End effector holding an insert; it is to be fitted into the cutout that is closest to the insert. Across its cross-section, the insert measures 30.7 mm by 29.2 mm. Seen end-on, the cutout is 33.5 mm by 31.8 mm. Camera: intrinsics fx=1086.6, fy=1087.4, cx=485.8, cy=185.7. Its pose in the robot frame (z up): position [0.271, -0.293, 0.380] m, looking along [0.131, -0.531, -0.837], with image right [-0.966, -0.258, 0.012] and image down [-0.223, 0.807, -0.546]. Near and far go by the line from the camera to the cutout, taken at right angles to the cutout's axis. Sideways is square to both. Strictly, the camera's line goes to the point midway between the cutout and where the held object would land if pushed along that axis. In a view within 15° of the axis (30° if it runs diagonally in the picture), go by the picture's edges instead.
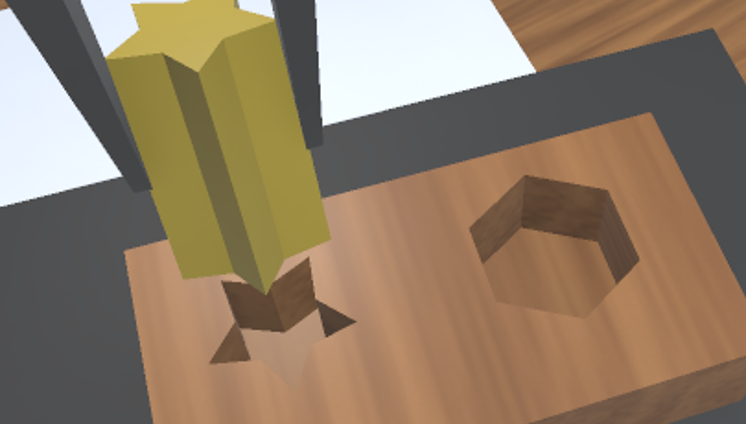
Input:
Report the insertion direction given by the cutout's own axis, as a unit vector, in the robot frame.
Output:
[0.00, 0.00, -1.00]
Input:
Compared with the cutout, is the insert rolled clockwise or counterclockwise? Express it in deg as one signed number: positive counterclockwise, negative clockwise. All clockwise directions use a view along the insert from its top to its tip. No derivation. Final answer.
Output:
0
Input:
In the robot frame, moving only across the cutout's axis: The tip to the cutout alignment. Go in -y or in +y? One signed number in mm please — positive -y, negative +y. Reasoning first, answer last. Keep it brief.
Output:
Move right ≈ -0.4 mm, along [-0.80, -0.60, 0.00]
Move away from the camera ≈ -6.2 mm, along [0.60, -0.80, 0.00]
y: -0.4 × -0.6 + -6.2 × -0.8 = 5.2 mm
=> -5.2
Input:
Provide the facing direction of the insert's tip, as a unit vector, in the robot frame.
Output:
[-0.17, 0.26, -0.95]
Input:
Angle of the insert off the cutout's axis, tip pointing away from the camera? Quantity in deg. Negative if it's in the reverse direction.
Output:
-18
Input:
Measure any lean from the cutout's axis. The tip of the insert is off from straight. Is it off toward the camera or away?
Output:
toward
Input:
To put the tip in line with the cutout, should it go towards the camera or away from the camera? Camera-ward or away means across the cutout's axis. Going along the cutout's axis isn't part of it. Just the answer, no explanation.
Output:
towards
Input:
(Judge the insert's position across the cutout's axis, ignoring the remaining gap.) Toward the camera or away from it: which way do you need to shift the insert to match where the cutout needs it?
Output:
Toward
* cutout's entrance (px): (278, 321)
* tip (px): (254, 243)
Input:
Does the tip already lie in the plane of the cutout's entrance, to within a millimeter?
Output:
no
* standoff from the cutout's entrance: 24.3 mm
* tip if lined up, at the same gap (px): (260, 269)
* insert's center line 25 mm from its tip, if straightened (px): (232, 177)
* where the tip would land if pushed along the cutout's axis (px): (272, 297)
